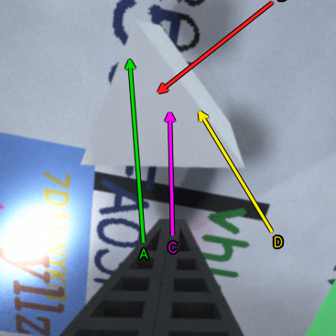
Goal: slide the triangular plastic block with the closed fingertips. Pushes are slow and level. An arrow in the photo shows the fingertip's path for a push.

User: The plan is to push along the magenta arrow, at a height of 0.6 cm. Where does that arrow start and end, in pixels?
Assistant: From (172, 234) to (169, 113)

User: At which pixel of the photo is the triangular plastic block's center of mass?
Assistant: (164, 104)

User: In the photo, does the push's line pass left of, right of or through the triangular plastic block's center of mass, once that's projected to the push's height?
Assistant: Through it

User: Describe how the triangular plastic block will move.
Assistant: It slides along with almost no turn.
